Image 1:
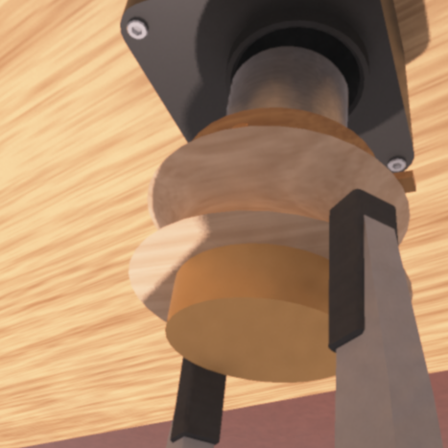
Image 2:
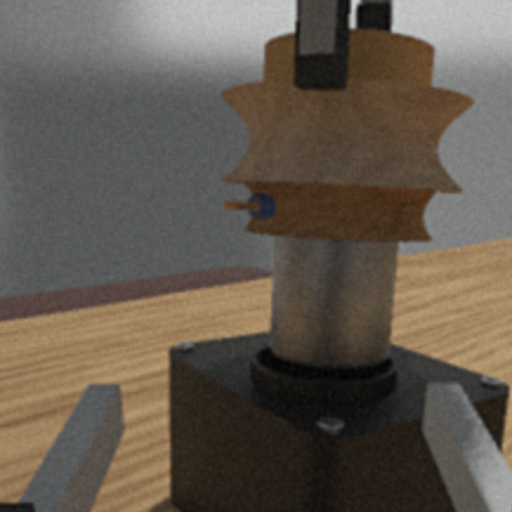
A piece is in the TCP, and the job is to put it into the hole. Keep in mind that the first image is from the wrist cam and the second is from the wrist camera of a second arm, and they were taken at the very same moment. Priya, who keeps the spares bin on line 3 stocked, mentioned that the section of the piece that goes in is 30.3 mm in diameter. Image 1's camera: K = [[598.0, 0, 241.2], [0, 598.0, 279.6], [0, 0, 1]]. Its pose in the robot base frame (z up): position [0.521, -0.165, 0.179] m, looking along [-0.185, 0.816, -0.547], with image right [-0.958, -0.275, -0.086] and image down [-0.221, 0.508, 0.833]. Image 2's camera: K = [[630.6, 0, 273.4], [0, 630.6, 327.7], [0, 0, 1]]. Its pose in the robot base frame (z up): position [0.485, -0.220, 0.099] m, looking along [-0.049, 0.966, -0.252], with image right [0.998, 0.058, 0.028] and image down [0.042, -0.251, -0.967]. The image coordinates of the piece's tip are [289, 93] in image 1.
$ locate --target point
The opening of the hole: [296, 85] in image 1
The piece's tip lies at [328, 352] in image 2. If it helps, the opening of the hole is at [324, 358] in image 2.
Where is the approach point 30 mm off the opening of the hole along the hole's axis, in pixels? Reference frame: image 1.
[292, 171]
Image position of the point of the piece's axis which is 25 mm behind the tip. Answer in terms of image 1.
[281, 166]
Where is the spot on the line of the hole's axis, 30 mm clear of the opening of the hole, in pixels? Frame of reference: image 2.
[330, 238]
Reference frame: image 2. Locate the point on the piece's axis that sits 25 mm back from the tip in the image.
[335, 253]
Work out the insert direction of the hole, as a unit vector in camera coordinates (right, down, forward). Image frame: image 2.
[-0.03, 0.97, 0.25]
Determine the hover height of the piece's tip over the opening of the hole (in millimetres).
0.9
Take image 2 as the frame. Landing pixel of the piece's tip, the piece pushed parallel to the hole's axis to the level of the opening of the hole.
[328, 356]
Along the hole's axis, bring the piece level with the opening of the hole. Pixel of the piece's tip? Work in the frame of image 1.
[289, 91]
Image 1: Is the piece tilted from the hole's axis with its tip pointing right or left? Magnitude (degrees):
2 deg right
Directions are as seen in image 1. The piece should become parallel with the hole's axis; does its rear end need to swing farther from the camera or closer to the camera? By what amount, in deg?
3 deg closer
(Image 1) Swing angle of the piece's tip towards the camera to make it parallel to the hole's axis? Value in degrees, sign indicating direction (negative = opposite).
-3
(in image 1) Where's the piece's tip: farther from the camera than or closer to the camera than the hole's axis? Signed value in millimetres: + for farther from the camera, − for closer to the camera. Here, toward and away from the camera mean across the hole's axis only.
+1.8
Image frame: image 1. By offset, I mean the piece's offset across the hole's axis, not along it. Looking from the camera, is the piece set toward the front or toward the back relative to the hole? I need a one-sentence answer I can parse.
It is set toward the back.
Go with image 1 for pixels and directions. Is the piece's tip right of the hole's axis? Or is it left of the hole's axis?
Left
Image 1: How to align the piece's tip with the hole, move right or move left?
Right
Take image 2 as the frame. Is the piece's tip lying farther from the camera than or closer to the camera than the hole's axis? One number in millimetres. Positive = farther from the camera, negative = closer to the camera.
+2.3
